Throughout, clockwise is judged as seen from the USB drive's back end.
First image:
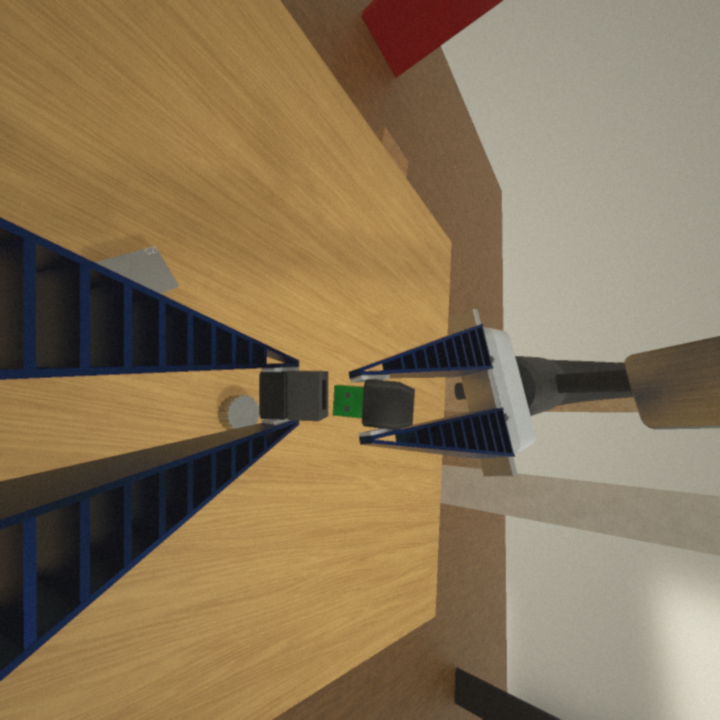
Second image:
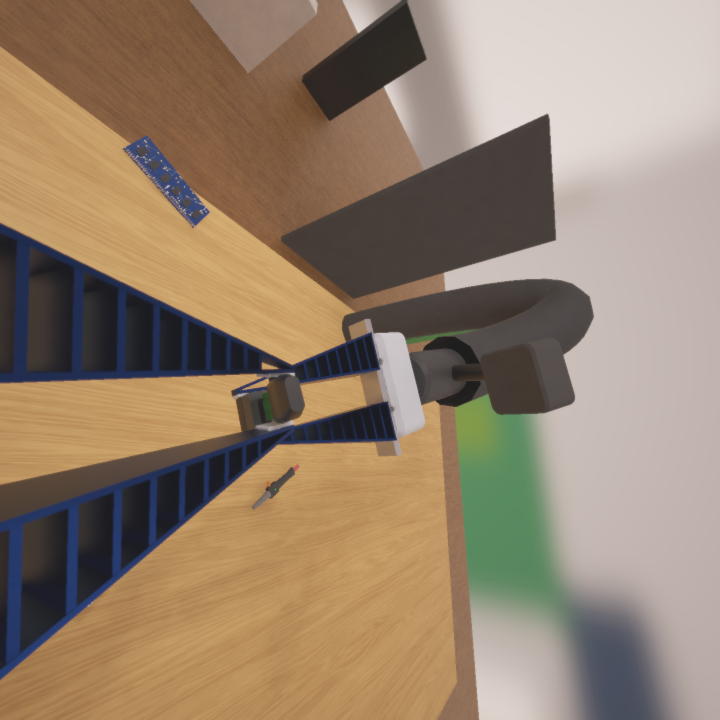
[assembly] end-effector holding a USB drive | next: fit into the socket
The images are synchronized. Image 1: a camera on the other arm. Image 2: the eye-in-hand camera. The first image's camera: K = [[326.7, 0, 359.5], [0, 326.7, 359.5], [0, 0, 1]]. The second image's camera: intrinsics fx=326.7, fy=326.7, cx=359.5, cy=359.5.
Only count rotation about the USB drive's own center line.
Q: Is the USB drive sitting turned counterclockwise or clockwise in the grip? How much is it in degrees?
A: counterclockwise, 9°

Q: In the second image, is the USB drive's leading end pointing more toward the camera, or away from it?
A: away
